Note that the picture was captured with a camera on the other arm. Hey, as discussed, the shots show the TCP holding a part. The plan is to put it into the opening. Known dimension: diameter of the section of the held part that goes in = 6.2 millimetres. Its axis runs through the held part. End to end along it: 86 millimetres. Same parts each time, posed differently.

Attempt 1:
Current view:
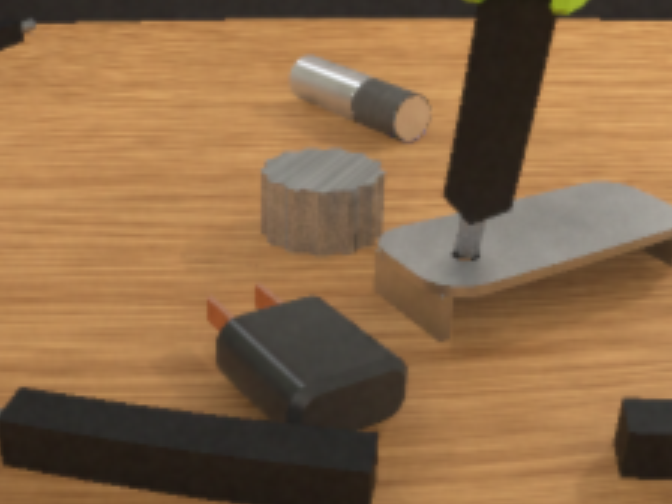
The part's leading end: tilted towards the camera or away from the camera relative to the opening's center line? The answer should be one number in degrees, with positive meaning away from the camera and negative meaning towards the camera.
18.2
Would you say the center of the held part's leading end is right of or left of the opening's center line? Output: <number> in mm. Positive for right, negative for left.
0.0
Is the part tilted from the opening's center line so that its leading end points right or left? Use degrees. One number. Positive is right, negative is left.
-6.1
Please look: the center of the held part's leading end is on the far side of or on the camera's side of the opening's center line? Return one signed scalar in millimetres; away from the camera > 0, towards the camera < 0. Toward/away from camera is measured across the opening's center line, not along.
0.0
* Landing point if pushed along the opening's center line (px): x=466, y=255
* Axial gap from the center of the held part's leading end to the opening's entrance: 1.6 mm

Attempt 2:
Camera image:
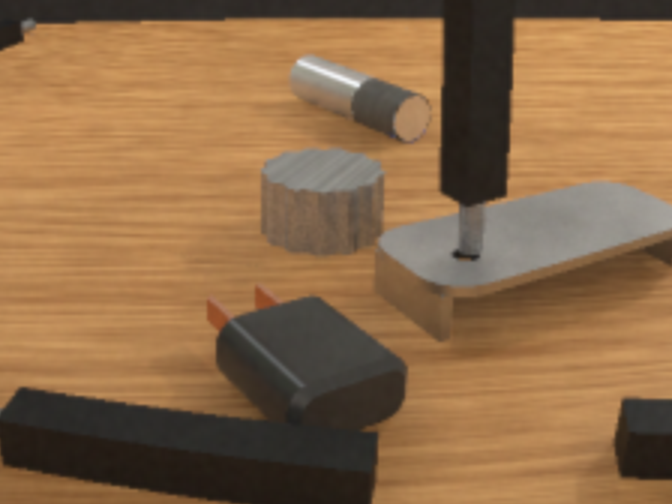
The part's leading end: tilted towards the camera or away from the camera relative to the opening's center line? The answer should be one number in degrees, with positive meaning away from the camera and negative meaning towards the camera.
0.7
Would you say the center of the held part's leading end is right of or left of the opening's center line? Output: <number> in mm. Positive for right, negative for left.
0.9
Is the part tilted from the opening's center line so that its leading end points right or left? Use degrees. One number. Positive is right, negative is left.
1.5
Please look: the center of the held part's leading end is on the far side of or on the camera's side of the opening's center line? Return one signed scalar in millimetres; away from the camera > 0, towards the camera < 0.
2.4
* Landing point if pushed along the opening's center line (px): x=470, y=251
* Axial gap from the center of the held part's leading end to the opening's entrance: 0.2 mm

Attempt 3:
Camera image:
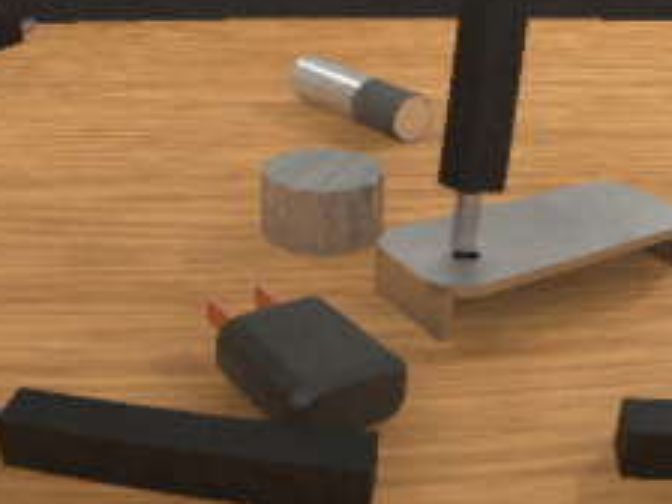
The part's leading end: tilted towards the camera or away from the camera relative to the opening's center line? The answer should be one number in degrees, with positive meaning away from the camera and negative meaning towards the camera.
-10.6
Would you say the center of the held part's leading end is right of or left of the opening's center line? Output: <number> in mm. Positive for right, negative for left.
-1.2
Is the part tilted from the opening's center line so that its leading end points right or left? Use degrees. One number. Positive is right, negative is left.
-4.0
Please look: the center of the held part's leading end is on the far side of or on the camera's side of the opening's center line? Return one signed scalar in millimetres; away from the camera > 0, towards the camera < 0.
-0.4
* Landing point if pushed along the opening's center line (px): x=461, y=255
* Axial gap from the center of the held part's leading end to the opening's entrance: 2.0 mm

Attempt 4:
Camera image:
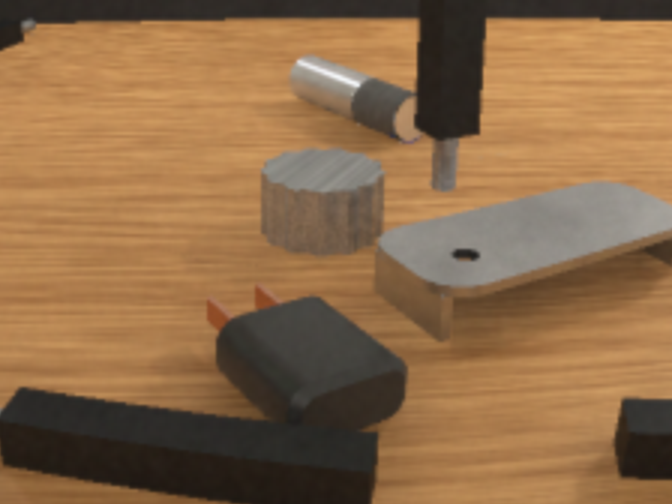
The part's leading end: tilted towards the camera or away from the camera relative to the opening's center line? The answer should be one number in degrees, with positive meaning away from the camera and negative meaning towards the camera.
0.0
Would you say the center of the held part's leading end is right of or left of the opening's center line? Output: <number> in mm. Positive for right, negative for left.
-6.8
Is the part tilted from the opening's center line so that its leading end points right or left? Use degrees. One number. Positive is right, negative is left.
0.0
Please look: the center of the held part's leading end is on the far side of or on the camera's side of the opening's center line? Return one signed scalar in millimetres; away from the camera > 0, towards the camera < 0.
13.8
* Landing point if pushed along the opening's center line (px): x=440, y=229
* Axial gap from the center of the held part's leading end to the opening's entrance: 11.8 mm

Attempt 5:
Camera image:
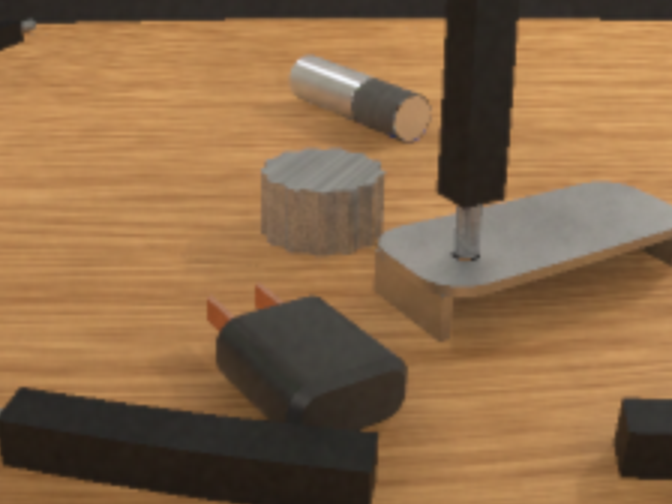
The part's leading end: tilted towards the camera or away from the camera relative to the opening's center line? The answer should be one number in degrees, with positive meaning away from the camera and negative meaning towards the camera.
0.0
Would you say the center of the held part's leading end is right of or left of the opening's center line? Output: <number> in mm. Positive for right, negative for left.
0.0
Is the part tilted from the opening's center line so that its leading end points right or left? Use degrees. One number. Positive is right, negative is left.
0.0
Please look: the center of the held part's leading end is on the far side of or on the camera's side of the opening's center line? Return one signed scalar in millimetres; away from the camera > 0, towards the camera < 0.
0.0
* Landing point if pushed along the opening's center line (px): x=466, y=255
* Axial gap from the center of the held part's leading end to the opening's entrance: 0.6 mm

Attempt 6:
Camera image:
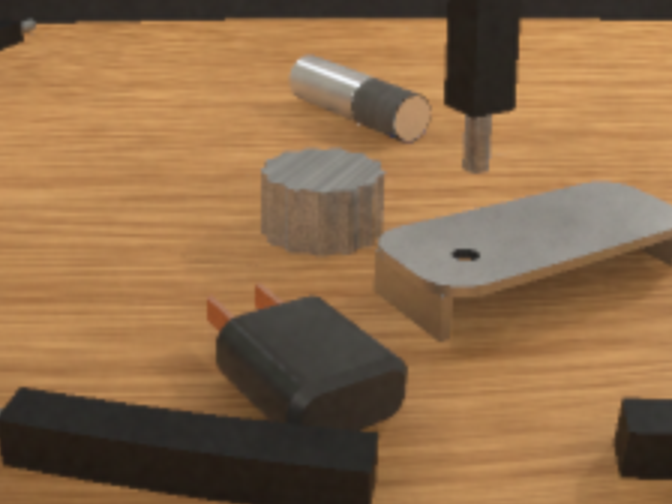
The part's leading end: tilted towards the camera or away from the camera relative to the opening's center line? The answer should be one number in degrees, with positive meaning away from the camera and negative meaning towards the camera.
-0.2
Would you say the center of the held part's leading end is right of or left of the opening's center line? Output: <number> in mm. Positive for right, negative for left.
0.7
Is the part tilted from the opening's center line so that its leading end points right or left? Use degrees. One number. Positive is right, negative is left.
0.4
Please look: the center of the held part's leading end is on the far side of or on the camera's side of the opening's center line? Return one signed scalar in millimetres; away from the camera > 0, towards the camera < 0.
-2.3
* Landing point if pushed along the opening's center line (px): x=468, y=259
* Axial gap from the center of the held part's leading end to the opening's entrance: 23.2 mm

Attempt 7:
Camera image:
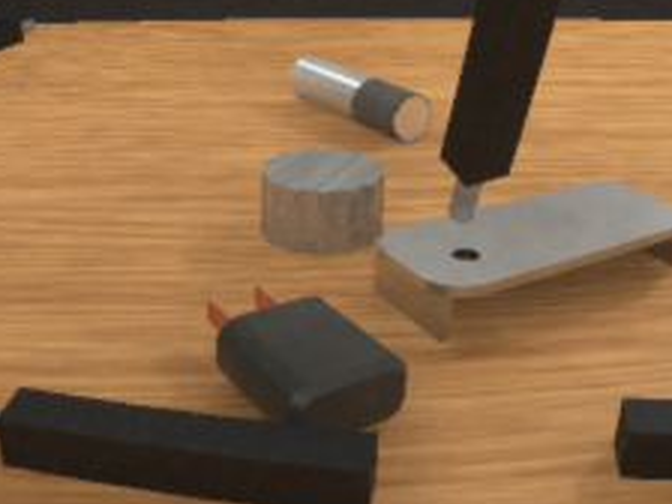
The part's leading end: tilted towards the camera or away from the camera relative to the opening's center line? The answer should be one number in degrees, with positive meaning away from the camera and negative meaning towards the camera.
17.7
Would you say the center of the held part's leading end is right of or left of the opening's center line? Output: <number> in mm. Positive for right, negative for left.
-2.1
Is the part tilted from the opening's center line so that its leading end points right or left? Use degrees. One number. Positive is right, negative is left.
-9.2
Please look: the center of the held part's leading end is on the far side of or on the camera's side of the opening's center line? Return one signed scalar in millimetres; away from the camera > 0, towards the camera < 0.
-3.3
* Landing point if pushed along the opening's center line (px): x=456, y=260
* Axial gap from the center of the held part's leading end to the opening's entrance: 11.9 mm

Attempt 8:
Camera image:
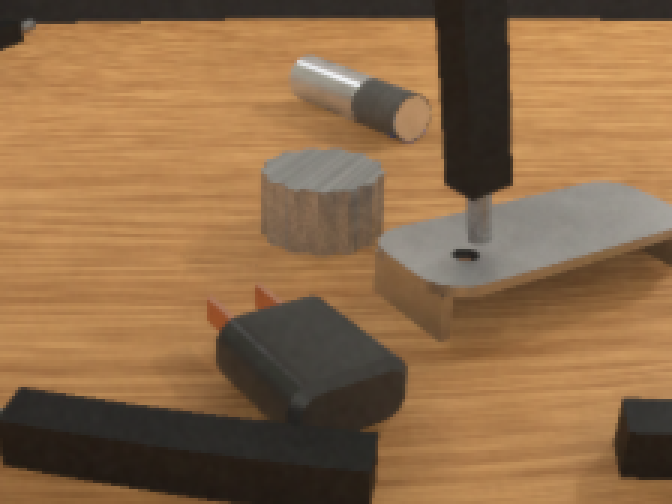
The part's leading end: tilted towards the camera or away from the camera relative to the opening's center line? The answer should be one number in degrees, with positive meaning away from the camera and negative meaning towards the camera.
5.8
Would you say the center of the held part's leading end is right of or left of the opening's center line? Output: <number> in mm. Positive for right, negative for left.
3.1
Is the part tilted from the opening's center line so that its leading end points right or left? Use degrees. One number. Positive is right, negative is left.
5.5
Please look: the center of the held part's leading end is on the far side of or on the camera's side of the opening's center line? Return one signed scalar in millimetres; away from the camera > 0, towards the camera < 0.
3.3
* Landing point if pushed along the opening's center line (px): x=479, y=250
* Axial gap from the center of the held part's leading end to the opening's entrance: 3.0 mm
